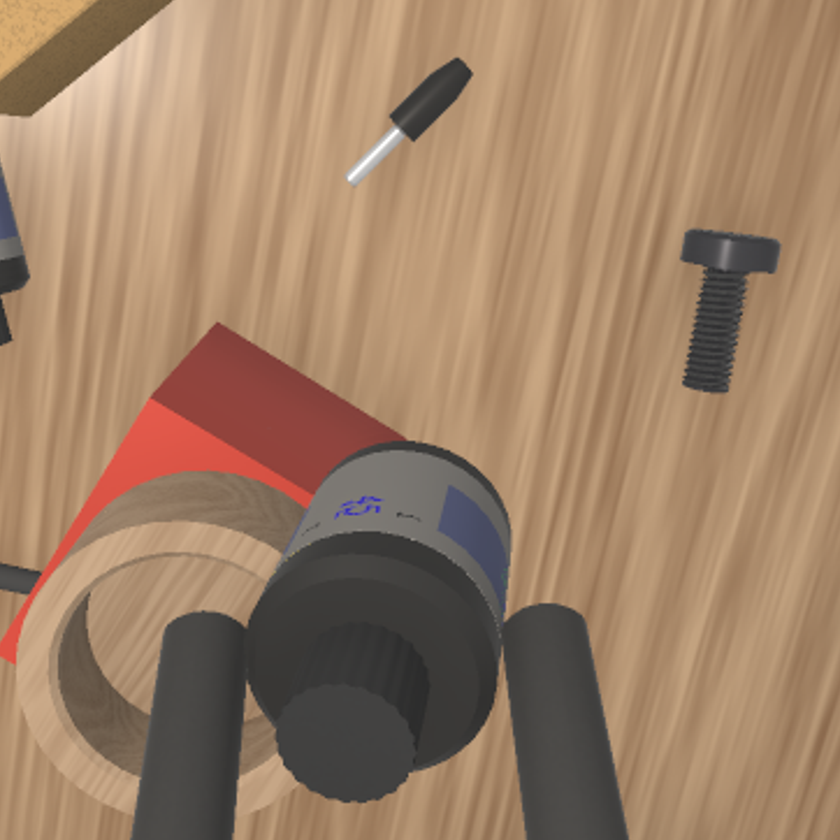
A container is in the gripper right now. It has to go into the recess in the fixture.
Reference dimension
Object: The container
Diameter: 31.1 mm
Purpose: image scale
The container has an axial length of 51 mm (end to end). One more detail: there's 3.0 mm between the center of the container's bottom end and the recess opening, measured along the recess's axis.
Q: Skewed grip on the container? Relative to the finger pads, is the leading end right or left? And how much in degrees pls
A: right, 10.5°

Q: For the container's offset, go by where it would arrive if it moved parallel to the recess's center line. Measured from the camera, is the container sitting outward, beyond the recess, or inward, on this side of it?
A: Inward

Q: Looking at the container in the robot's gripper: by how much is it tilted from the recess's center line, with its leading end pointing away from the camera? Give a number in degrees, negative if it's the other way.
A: -8.2

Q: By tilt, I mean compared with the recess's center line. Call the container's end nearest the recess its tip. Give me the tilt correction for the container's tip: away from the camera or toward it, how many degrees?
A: Away from the camera, 8.2°

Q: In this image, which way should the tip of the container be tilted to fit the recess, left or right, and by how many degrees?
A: Left, 9.1 degrees

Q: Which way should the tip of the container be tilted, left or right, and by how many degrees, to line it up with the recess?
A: Left, 9.1 degrees
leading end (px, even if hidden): (410, 529)
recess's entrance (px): (183, 678)
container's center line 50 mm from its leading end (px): (346, 740)
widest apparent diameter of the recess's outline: 256 px
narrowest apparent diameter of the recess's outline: 229 px
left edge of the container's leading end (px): (325, 510)
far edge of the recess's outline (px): (168, 789)
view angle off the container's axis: 28.3°
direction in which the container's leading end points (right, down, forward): [0.16, -0.33, 0.93]
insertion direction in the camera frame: [-0.02, -0.23, 0.97]
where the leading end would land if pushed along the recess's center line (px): (409, 522)
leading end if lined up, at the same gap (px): (180, 687)
